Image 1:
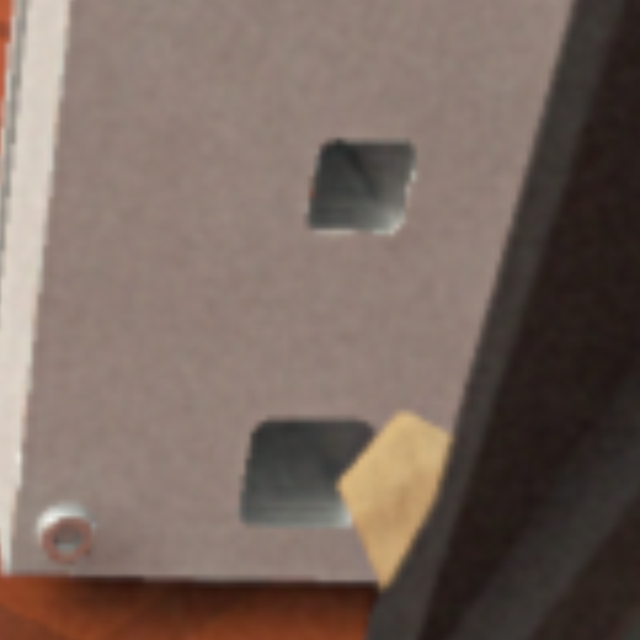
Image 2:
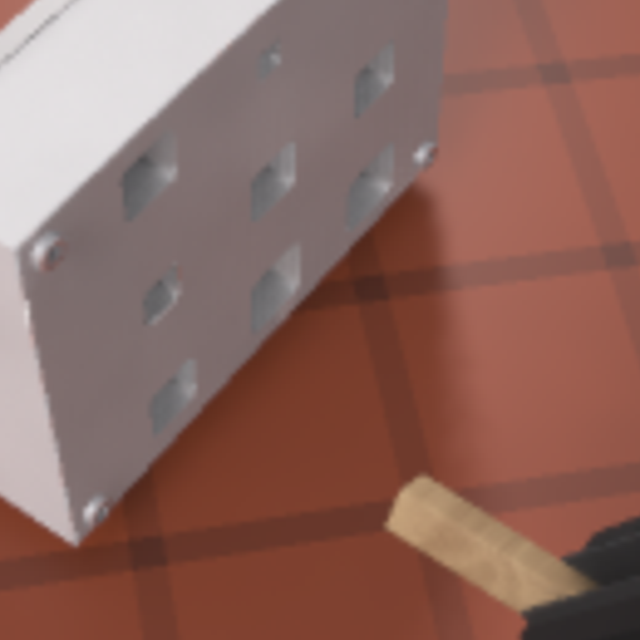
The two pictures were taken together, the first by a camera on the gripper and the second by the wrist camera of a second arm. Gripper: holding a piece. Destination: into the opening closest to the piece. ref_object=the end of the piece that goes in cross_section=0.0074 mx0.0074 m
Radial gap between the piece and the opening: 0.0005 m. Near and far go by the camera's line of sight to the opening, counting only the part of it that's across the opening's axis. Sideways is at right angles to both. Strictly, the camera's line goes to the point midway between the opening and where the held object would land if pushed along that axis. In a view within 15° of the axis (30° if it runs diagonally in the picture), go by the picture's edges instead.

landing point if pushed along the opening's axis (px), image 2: (130, 330)
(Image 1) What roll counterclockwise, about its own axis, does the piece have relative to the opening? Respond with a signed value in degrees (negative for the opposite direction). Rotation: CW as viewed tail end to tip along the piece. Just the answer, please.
-28.7
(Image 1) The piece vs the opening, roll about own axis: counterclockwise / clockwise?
clockwise
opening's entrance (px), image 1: (361, 186)
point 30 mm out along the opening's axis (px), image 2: (315, 388)
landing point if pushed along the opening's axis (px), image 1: (268, 189)
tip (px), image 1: (409, 472)
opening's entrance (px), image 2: (162, 295)
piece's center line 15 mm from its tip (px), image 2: (489, 554)
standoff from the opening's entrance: 52.3 mm
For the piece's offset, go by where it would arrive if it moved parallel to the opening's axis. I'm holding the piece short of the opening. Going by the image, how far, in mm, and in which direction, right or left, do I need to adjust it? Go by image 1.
6.9 mm, right
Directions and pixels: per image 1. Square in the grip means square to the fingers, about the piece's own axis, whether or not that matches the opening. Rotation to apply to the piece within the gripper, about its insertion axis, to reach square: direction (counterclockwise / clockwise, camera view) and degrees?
counterclockwise, 28.7°
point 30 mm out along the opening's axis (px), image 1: (446, 332)
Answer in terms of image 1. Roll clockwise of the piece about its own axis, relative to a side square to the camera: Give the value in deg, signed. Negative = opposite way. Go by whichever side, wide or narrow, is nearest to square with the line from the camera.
-29.2
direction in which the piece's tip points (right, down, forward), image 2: [-0.79, -0.53, 0.30]
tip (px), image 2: (404, 501)
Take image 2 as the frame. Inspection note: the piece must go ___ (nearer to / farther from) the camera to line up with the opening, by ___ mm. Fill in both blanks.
Farther from, 3.4 mm
